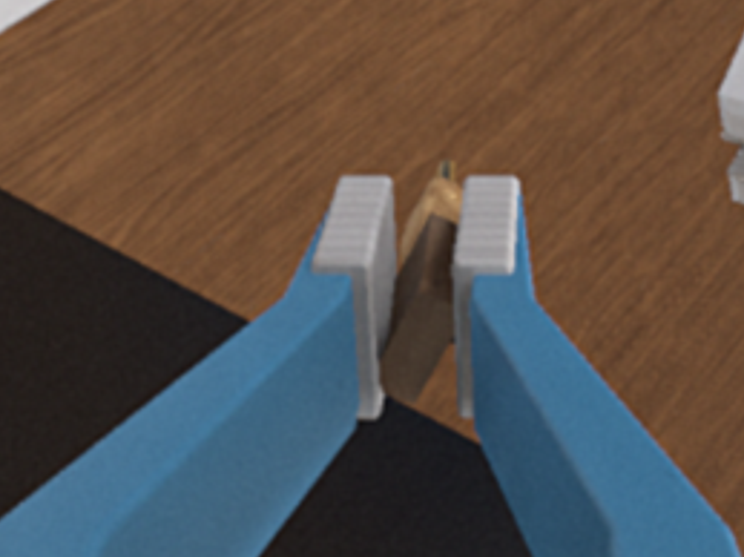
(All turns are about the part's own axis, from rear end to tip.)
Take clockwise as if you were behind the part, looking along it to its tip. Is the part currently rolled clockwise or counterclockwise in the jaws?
Clockwise
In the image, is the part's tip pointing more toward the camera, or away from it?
Away
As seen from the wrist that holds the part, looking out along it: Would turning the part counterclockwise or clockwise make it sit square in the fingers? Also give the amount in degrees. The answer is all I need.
26.6° counterclockwise
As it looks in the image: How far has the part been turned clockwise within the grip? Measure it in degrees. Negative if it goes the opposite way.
26.6
